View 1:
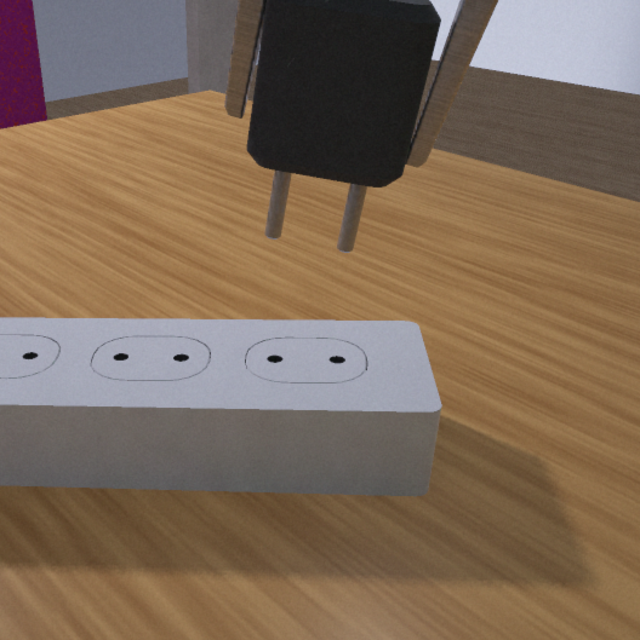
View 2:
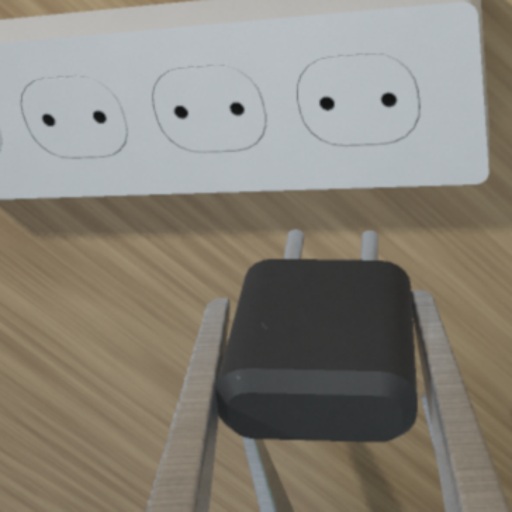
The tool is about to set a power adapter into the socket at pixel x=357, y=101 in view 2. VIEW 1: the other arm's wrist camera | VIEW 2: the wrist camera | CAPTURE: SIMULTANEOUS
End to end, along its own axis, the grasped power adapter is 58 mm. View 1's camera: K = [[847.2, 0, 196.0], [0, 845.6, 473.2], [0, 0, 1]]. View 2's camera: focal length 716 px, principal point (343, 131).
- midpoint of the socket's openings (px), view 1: (305, 359)
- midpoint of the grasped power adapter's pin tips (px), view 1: (308, 243)
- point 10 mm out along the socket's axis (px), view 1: (307, 329)
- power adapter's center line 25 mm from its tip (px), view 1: (327, 145)
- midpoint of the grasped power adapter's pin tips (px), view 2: (333, 235)
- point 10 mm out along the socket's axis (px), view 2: (351, 116)
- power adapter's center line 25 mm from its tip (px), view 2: (326, 300)
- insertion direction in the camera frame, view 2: [0.18, -0.45, 0.87]
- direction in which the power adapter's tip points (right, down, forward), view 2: [0.05, -0.46, 0.89]
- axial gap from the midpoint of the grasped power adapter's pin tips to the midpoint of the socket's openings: 43.5 mm
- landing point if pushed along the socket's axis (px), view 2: (360, 155)
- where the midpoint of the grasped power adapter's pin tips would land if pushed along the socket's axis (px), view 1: (301, 388)
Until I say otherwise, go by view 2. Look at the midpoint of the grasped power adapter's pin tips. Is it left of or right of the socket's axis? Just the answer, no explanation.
right
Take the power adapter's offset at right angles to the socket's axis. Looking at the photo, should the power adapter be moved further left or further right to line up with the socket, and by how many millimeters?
Further left, 6.4 mm
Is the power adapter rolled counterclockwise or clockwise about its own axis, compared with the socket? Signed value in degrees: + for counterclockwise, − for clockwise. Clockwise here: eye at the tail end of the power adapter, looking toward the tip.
-8
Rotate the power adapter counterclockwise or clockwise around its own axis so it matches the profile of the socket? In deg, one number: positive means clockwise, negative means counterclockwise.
-8
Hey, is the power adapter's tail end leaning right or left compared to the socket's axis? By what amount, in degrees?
8° right
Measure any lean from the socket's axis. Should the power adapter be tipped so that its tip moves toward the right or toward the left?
Its tip should move toward the right.
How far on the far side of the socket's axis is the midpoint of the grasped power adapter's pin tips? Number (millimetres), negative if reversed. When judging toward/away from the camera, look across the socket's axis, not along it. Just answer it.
17.0
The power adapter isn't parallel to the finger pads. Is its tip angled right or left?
right
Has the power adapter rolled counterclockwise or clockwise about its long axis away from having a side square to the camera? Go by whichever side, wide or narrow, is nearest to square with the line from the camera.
counterclockwise
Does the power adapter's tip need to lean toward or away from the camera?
It needs to lean toward the camera.
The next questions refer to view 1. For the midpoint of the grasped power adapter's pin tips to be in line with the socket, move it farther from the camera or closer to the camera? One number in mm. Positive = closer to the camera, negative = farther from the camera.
-18.2
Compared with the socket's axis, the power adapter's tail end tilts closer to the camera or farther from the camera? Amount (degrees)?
1° closer
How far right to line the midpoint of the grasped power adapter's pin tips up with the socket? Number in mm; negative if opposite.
0.9
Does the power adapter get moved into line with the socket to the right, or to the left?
right
